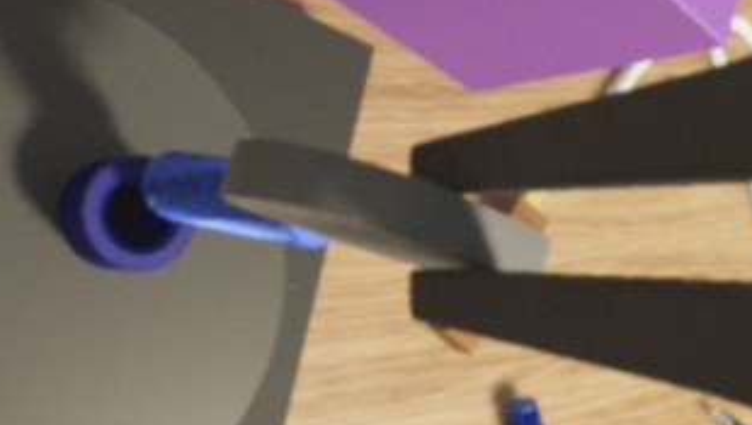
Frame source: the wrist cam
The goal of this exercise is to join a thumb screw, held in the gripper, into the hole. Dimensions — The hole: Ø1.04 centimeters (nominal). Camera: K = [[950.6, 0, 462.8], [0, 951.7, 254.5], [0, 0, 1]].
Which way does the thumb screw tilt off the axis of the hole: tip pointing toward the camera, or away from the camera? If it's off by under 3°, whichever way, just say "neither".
toward
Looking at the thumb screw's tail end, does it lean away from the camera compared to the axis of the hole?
yes
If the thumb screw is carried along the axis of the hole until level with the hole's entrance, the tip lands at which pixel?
[163, 184]
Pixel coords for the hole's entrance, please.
[141, 213]
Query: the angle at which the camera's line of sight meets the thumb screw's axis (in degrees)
31.6
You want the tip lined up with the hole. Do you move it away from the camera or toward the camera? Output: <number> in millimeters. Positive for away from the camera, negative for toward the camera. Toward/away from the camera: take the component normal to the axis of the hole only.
-3.7
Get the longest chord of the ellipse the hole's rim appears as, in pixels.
71
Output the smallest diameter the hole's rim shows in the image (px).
69
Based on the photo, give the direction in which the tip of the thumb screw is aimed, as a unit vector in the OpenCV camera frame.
[-0.74, -0.14, 0.65]
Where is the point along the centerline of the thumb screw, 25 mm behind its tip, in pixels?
[276, 202]
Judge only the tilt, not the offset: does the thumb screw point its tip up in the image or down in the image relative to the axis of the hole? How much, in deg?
8.1° up
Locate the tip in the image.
[171, 183]
